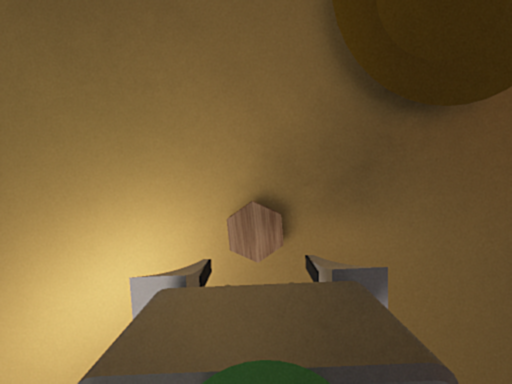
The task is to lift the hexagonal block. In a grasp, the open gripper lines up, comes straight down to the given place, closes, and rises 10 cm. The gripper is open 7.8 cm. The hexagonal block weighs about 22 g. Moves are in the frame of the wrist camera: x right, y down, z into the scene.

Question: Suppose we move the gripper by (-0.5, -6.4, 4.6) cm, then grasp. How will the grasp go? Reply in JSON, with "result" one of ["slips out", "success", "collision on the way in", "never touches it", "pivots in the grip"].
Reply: {"result": "never touches it"}

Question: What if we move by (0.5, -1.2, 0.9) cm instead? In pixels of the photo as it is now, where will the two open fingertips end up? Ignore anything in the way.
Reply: (219, 247) and (308, 243)

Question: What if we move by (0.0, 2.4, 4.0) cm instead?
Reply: (220, 273) and (295, 270)

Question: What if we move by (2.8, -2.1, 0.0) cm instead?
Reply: (245, 240) and (338, 236)
